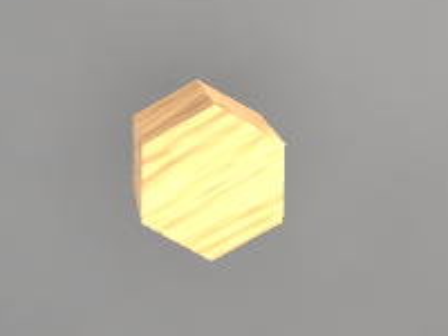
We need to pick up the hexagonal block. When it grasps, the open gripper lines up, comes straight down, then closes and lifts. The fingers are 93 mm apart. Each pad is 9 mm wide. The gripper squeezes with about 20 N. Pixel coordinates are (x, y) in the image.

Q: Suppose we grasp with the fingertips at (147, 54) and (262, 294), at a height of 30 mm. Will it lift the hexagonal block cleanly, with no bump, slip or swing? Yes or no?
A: Yes
